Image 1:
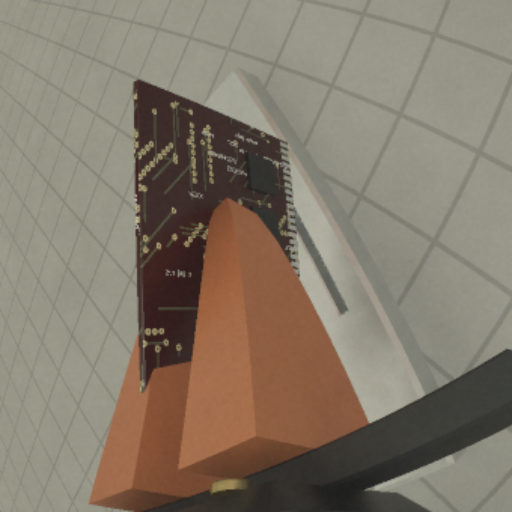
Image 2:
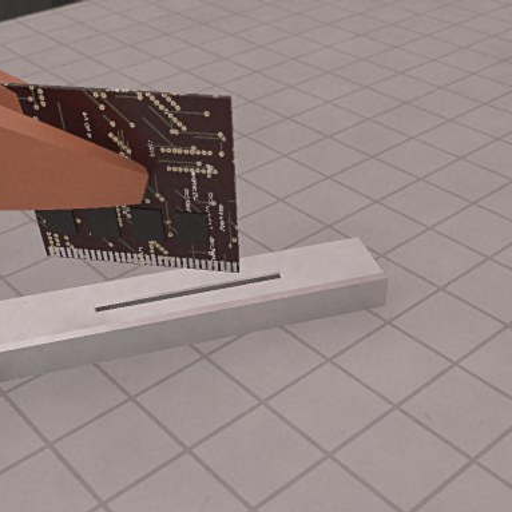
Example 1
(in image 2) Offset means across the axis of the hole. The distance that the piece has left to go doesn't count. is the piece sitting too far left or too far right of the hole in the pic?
too far left

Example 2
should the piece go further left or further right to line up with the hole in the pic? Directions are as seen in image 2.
further right

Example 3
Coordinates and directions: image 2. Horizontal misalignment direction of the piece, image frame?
left

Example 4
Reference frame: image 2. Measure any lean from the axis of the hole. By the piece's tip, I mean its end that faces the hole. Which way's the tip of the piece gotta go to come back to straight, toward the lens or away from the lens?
Toward

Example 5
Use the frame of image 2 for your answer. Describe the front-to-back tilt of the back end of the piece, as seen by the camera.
Leaning toward the camera

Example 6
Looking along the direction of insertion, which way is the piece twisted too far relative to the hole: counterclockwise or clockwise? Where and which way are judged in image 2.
clockwise

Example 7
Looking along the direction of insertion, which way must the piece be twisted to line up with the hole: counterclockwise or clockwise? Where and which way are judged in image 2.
counterclockwise

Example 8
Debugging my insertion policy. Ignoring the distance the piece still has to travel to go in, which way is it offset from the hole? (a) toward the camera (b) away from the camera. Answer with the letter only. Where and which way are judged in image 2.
a

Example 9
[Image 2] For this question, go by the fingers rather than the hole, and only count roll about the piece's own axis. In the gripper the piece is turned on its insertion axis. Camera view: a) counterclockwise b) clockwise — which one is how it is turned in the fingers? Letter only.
b
